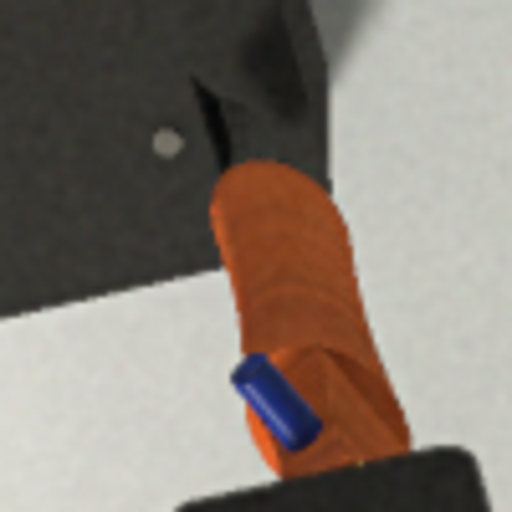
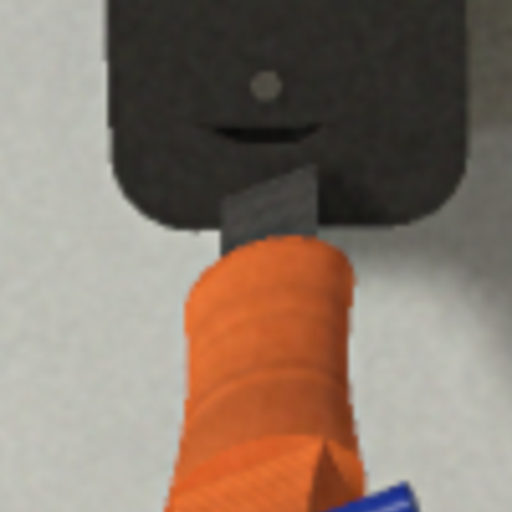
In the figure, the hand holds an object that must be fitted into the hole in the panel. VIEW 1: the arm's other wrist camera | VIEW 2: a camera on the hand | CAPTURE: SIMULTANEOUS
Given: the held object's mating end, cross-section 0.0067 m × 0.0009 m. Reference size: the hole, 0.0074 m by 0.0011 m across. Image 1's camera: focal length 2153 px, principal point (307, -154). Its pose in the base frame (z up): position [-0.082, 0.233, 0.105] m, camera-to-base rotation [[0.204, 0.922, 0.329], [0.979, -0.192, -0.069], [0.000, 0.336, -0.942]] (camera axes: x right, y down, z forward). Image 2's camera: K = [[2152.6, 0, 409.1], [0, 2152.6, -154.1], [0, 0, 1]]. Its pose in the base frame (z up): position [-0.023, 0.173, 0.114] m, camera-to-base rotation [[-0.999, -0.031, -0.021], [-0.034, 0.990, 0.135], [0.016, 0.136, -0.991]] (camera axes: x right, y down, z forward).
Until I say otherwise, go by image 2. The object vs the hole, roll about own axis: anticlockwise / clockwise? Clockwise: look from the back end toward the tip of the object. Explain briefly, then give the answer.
Across its tip, its midline runs from (227, 203) to (316, 169)
Matched to the hole, that would run from (224, 187) to (319, 184)
So it's rolled about 21° anticlockwise
So: Anticlockwise

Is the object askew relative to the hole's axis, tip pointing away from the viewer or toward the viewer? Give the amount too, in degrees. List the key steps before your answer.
If it were straight, the object would be seen about 17° from end-on
It's seen about 24° from end-on
Its back end leans 24 - 17 = 7° away from the viewer, so its tip points toward the viewer
So: 7° toward

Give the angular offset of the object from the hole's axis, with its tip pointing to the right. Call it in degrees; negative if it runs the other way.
-3

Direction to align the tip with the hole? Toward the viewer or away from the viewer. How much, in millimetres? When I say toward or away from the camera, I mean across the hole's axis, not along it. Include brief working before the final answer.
Image 2: tip at (272, 186), hole at (267, 137)
Image 1: tip at (256, 128), hole at (218, 128)
Let g be the gap along the axis, d the offset away from image 2's camera, and s the offset to the right in image 2
s ≈ 0.8 mm
In image 2 it looks 3.2 mm out along the axis: 0.27 g + 0.96 d - 0.01 s = 3.2
In image 1 it looks -0.2 mm out along the axis: 0.46 g - 0.14 d - 0.88 s = -0.2
Solving: g = 1.9 mm, d = 2.8 mm
So: 2.8 mm toward
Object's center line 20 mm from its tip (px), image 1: (289, 262)
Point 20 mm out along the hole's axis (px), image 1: (205, 281)
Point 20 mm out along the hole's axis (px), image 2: (251, 228)
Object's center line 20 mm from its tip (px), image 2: (268, 328)
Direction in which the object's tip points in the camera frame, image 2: [-0.05, -0.26, 0.96]
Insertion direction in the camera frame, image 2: [-0.02, -0.14, 0.99]
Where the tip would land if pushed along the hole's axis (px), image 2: (273, 177)
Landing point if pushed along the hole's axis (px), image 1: (257, 115)
